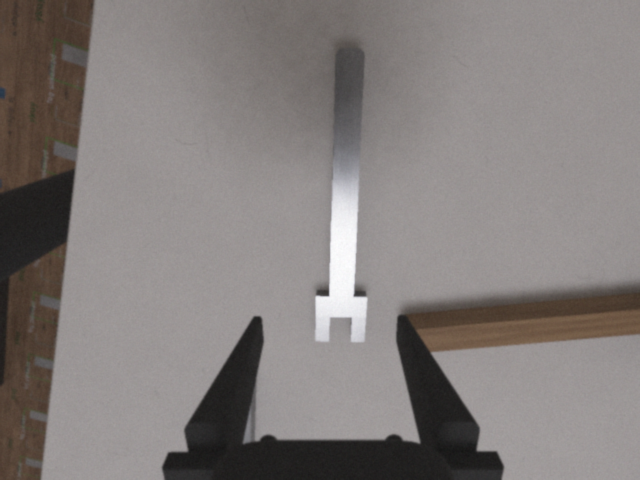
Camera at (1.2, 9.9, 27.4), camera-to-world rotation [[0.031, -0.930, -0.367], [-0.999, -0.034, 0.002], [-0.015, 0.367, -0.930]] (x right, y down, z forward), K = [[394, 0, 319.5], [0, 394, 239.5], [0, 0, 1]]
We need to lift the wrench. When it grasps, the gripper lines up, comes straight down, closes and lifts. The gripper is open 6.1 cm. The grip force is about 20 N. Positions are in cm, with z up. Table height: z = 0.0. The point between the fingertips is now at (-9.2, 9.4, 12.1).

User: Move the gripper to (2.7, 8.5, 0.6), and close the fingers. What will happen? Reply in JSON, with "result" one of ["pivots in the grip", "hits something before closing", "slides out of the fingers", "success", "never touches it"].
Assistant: {"result": "pivots in the grip"}
